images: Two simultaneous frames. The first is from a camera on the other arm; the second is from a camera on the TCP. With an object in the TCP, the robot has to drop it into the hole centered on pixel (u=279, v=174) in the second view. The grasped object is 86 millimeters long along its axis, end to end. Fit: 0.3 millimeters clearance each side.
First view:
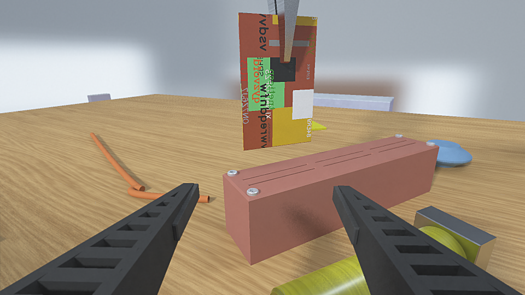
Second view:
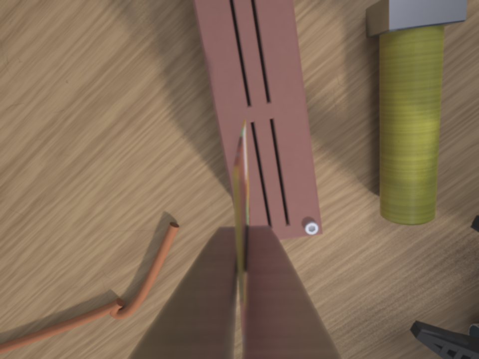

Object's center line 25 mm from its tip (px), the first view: (279, 111)
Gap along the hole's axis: 16.8 mm
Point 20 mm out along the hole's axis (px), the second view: (283, 186)
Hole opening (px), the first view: (284, 175)
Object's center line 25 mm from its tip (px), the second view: (246, 199)
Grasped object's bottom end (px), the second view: (247, 180)
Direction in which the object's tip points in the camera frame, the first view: [0.01, 0.95, 0.32]
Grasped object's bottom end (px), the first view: (278, 145)
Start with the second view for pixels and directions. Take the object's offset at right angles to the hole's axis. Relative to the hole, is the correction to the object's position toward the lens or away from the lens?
Away from the lens
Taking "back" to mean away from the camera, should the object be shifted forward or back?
back
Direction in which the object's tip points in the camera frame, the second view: [0.04, -0.29, 0.96]
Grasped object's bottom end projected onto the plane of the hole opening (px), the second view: (247, 170)
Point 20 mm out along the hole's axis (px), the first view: (284, 148)
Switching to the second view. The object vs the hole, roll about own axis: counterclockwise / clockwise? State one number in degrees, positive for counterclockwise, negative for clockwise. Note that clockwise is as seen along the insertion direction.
-7
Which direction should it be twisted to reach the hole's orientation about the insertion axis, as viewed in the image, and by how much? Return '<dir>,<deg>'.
counterclockwise,7
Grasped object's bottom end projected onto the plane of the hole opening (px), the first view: (278, 167)
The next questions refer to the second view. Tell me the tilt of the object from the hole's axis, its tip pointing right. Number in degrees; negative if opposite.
0
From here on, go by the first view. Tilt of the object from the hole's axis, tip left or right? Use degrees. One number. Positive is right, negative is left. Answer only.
0
